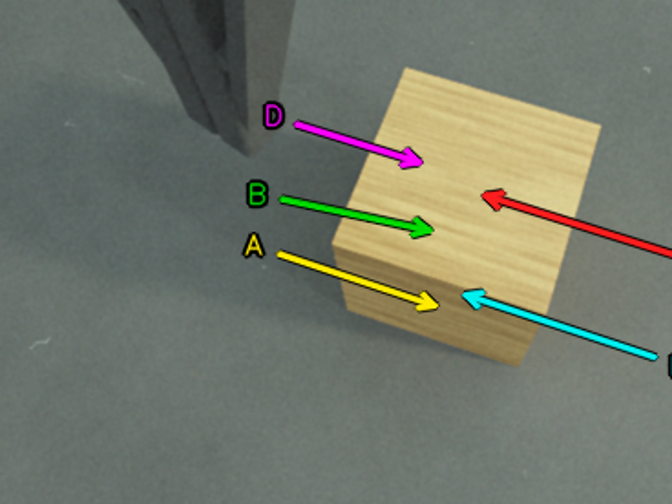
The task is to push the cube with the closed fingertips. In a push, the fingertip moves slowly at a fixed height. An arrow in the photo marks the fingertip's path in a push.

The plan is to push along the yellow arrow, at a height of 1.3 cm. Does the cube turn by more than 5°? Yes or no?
Yes
